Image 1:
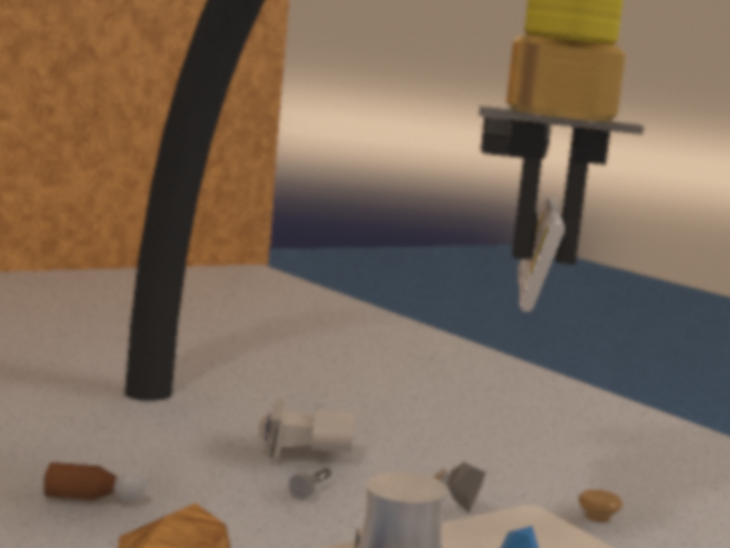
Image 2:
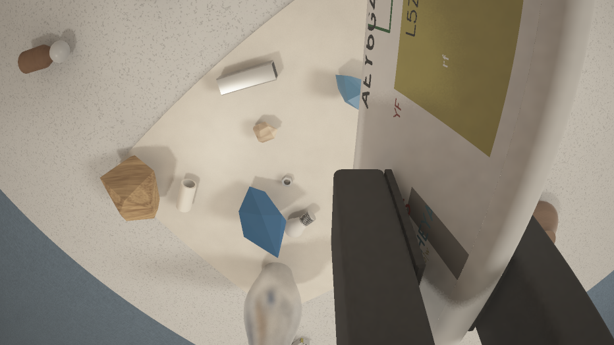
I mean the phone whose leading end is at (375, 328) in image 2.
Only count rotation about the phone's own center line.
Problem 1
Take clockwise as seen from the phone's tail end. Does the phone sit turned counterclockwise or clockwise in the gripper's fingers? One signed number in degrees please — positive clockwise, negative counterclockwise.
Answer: -15
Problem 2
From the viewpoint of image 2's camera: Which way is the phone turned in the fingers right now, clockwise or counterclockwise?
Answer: counterclockwise
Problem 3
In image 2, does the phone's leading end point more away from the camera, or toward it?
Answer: away
